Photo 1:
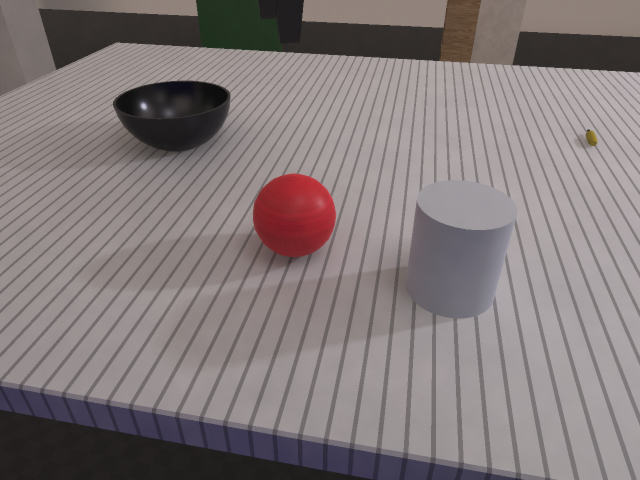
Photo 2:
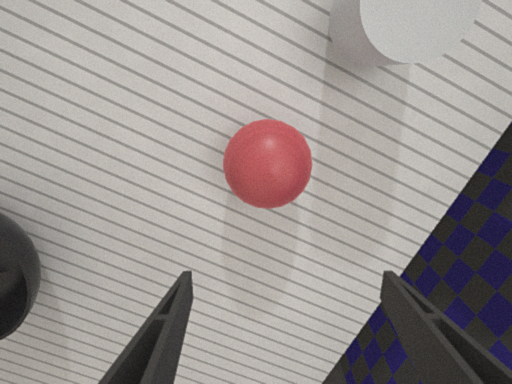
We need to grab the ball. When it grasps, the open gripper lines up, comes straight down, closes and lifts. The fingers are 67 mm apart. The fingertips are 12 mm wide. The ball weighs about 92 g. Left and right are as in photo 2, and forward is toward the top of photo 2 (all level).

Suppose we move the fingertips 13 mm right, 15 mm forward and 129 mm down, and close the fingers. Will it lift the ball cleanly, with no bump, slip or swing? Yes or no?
No
